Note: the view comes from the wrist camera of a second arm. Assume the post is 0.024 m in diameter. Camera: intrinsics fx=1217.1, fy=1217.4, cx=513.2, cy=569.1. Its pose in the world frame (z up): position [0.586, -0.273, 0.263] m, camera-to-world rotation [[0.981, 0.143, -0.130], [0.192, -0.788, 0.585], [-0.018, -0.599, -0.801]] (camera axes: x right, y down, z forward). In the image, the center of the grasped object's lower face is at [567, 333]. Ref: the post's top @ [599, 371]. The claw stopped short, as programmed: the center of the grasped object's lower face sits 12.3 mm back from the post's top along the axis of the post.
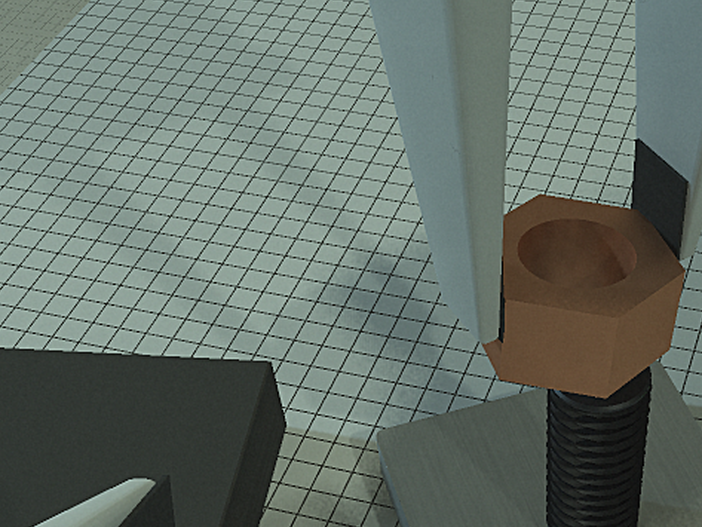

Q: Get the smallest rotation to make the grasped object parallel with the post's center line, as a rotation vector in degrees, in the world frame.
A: [5, -4, 0]
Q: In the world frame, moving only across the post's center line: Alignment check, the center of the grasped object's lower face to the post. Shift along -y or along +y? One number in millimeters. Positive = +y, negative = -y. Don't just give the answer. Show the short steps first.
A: Move right ≈ 7.4 mm, along [0.99, 0.13, 0.00]
Move to the far side ≈ 1.4 mm, along [-0.13, 0.99, 0.00]
y: 7.4 × 0.13 + 1.4 × 0.99 = 2.3 mm
Answer: +2.3
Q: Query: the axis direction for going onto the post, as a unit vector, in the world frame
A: [0.00, 0.00, -1.00]
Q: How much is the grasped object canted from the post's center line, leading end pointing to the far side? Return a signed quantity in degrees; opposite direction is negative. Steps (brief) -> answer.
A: If it were straight, the grasped object would be seen about 48° from end-on
It's seen about 52° from end-on
Its rear end leans 52 - 48 = 4° to the far side, so its leading end points to the near side
Answer: -4
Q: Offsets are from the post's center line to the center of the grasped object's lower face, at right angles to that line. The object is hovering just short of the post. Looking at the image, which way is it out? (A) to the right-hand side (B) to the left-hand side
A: B
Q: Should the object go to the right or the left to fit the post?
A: It should go to the right.
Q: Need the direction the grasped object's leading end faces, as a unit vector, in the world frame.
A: [-0.07, -0.09, -0.99]
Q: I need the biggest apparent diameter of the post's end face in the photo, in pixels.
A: 97
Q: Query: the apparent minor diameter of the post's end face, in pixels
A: 68
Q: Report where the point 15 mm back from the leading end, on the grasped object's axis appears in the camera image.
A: [574, 275]
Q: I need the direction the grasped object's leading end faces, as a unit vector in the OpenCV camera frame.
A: [-0.06, 0.66, 0.75]
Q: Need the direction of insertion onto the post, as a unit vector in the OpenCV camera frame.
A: [0.02, 0.60, 0.80]
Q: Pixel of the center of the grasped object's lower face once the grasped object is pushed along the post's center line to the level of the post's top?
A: [566, 375]
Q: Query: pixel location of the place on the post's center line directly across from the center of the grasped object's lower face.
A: [602, 330]
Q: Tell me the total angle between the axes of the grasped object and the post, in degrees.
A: 6
